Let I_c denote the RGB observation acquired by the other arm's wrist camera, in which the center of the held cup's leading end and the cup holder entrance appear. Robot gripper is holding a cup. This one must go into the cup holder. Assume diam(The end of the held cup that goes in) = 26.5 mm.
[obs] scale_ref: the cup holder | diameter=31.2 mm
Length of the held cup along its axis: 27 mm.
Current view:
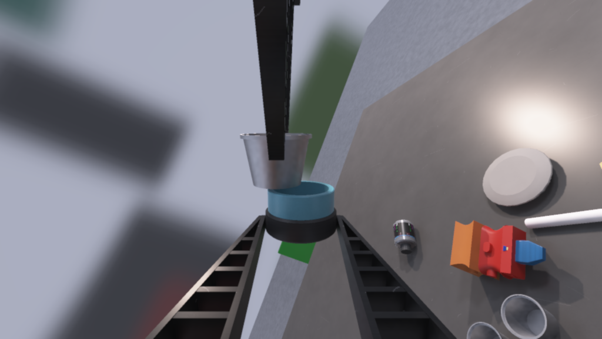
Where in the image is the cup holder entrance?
(300, 187)

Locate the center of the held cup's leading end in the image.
(277, 183)

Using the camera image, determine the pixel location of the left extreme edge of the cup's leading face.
(253, 183)

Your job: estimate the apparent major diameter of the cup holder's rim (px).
56 px

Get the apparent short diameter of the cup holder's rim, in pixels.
14 px

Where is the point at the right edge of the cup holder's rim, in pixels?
(328, 187)

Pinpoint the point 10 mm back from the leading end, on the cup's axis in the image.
(276, 165)

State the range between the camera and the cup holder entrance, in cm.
14.1 cm

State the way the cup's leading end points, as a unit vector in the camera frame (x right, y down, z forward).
[0.00, 0.98, 0.17]

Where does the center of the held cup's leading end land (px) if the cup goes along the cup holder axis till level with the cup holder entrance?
(277, 187)

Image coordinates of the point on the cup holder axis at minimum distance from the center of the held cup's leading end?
(300, 183)

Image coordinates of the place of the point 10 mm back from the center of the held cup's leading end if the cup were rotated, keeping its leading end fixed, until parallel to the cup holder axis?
(276, 165)

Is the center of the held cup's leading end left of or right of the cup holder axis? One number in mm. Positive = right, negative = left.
-13.3

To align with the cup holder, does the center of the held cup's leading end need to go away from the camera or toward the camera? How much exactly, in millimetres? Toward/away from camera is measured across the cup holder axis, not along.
Hard to tell from this view: somewhere between 10.0 mm toward and 0.0 mm. I'd look again from closer, or from another side.

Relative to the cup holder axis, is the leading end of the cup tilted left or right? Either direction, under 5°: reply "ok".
ok

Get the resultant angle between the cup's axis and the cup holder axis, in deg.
0.0°
